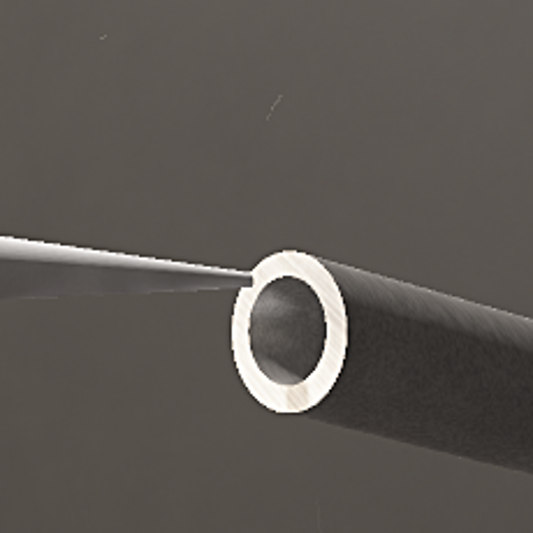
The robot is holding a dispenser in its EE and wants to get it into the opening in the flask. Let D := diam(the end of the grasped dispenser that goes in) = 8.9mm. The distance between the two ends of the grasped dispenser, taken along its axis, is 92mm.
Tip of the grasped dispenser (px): (250, 280)
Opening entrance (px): (285, 329)
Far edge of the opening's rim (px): (249, 318)
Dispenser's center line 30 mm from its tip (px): (15, 268)
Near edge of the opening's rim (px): (325, 341)
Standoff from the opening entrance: 5.5 mm
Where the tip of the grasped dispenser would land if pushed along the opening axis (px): (286, 290)
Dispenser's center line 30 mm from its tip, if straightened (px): (41, 222)

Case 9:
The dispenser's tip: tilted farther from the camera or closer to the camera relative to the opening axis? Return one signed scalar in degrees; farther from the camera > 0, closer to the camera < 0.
-12

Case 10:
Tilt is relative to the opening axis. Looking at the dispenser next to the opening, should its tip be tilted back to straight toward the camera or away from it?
Its tip should be tilted back away from the camera.

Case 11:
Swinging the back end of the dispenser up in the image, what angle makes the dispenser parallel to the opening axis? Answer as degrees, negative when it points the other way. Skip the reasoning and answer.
12
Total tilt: 17°
